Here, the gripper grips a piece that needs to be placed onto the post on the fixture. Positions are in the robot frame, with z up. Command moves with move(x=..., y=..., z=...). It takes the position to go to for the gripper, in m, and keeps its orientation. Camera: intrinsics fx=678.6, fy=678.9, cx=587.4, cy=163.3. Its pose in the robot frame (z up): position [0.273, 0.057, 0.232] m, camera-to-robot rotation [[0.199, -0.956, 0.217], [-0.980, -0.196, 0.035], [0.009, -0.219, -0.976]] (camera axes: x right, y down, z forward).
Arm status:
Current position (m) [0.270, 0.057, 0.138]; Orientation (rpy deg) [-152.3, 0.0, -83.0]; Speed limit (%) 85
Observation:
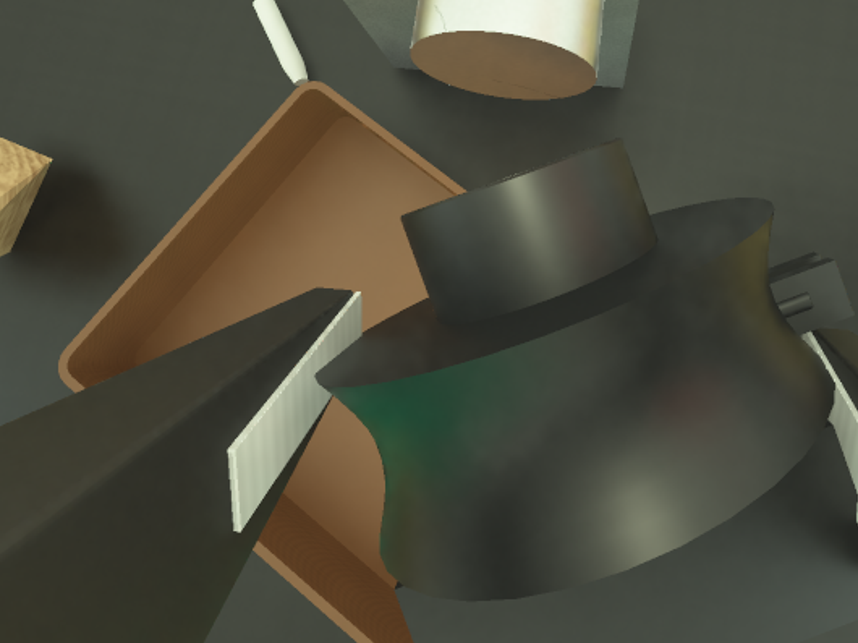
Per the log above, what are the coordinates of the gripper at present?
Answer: [0.270, 0.057, 0.138]
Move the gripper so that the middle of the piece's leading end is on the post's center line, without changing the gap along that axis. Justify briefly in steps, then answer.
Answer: Now at [0.270, 0.057, 0.138]
Move by [0.000, 0.003, -0.001]
x: 0.270 + 0.000 = 0.270
y: 0.057 + 0.003 = 0.060
z: 0.138 - 0.001 = 0.137
Answer: move(x=0.270, y=0.060, z=0.137)
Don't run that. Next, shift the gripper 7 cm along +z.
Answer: move(x=0.270, y=0.057, z=0.208)
